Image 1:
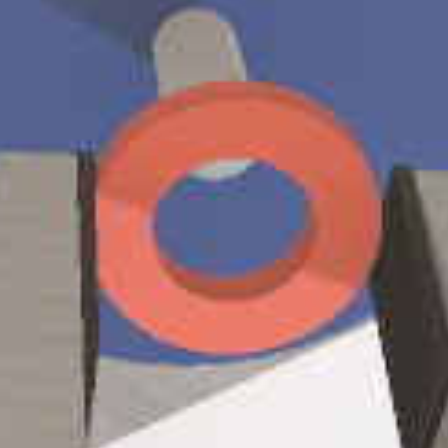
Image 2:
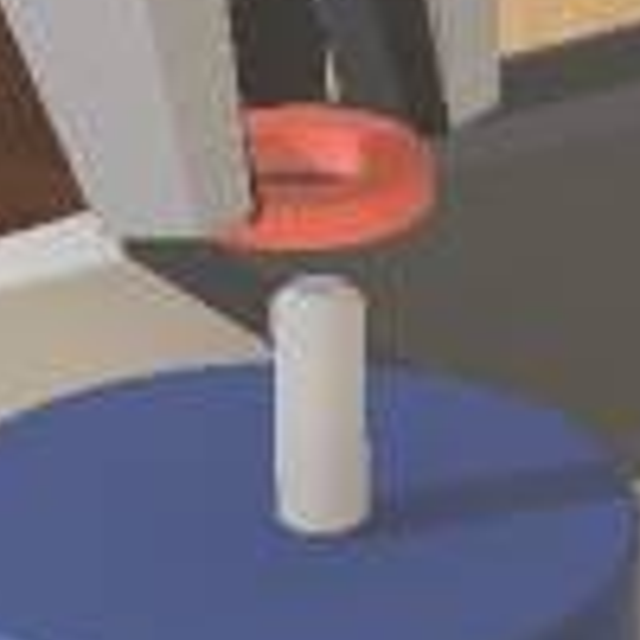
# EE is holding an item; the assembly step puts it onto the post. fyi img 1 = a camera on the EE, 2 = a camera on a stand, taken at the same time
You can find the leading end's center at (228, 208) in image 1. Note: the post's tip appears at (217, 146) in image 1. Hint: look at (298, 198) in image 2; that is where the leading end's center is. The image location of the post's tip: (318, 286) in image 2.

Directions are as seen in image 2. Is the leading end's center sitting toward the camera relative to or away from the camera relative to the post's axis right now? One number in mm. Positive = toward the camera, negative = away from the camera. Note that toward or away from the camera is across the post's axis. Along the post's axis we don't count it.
-1.1
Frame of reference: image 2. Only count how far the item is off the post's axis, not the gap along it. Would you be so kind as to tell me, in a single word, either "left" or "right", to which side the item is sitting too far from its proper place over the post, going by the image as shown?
left
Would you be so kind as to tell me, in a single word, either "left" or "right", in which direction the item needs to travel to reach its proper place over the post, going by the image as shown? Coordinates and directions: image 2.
right
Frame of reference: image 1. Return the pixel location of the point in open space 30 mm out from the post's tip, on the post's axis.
(254, 307)
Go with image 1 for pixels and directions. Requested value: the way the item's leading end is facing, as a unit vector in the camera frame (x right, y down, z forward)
[0.10, -0.45, 0.89]
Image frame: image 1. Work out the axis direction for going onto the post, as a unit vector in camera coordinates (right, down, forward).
[0.10, -0.45, 0.89]
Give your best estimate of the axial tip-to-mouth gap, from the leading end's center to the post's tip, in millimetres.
8.9 mm
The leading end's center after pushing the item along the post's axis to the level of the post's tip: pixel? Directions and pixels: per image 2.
(299, 281)
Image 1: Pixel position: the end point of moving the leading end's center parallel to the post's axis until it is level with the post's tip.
(218, 165)
